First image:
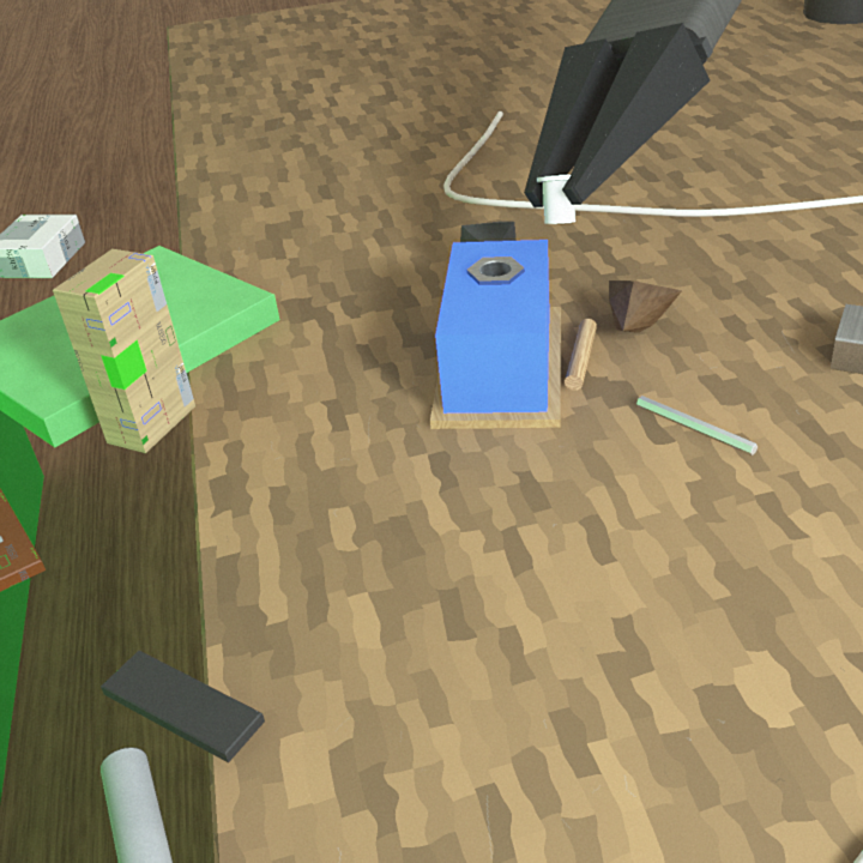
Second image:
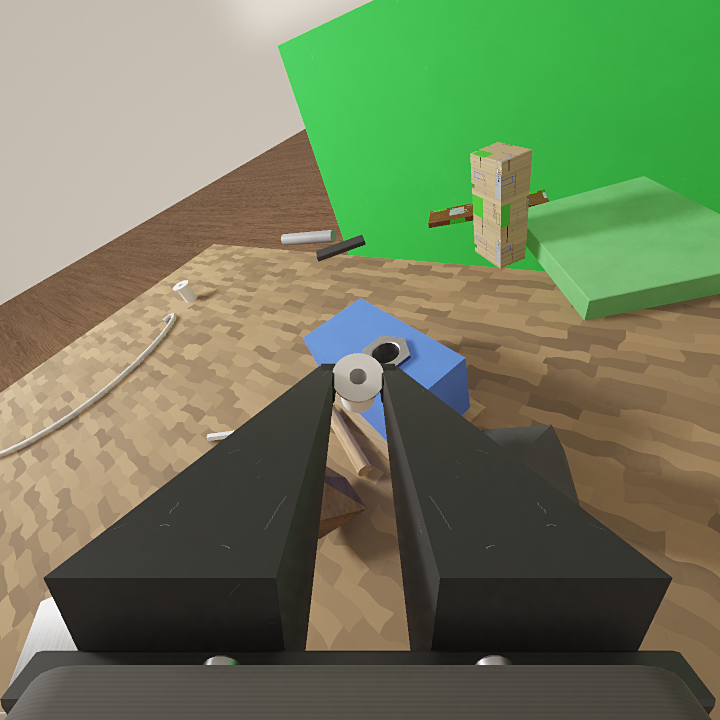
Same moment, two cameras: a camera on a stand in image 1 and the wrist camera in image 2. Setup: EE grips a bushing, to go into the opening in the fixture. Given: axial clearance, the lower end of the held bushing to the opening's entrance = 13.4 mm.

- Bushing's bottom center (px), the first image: (559, 222)
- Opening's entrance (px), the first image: (495, 268)
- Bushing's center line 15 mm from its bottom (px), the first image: (558, 194)
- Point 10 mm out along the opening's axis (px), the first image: (494, 251)
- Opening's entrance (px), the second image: (385, 352)
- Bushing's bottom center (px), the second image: (358, 396)
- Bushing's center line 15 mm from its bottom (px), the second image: (358, 385)
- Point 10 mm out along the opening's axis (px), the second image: (381, 340)
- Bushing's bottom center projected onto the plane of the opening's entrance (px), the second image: (365, 412)
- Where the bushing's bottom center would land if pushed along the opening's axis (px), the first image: (560, 244)
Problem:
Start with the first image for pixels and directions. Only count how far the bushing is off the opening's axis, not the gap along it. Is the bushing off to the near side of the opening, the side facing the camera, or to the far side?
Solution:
far
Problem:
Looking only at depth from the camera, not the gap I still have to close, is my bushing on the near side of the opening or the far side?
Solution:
It's on the far side.
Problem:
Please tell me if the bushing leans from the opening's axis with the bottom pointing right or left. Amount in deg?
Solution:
1° right
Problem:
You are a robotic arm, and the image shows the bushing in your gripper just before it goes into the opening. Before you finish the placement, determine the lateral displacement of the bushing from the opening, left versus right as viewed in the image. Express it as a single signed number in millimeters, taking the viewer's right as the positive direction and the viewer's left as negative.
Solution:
+35.6 mm
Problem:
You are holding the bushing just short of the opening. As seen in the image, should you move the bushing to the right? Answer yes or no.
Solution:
No
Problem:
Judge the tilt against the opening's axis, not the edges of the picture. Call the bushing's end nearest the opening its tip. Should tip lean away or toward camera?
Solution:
away
